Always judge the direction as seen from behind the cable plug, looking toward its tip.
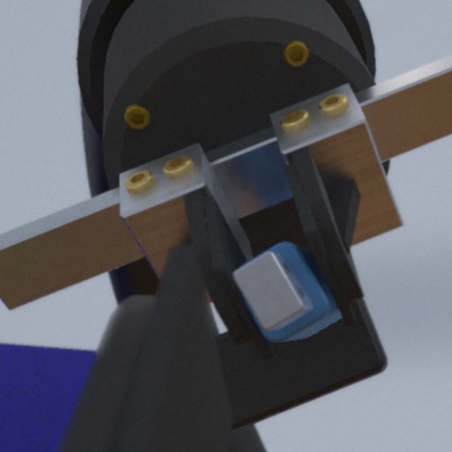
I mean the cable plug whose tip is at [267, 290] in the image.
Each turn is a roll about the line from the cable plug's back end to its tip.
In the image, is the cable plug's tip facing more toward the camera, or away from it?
toward

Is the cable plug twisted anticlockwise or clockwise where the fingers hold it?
clockwise
